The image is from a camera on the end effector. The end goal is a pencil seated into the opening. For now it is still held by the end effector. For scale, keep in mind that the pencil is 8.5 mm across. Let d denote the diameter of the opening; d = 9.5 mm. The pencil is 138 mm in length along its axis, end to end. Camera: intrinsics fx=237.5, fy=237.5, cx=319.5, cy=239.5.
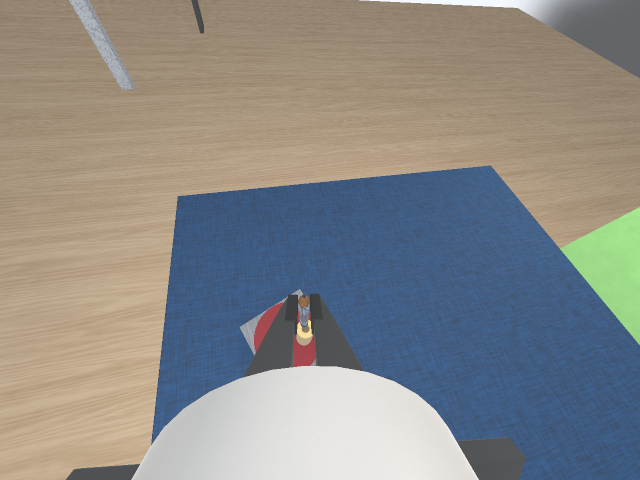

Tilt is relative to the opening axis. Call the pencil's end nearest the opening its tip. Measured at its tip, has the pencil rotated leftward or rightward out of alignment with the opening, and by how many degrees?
Rightward, 2°
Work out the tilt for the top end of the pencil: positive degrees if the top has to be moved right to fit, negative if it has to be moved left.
+2°
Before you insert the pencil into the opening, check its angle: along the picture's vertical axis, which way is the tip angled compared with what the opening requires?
Up
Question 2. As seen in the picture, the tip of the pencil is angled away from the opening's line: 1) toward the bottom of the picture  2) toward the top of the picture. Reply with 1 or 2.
2
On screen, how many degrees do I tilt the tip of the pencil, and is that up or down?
6°, down
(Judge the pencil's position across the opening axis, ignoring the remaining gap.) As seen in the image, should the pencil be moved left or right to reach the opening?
Right
